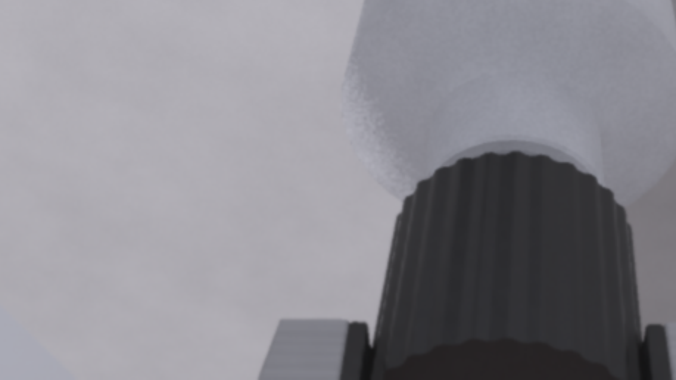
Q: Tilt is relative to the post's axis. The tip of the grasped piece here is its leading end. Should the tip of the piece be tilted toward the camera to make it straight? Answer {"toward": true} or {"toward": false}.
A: {"toward": true}
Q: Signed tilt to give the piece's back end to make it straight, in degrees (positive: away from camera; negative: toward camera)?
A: +3°
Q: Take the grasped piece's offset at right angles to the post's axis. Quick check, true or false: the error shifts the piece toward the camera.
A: True
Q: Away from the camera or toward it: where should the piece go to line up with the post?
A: Away from it
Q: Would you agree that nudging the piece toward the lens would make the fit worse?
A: Yes
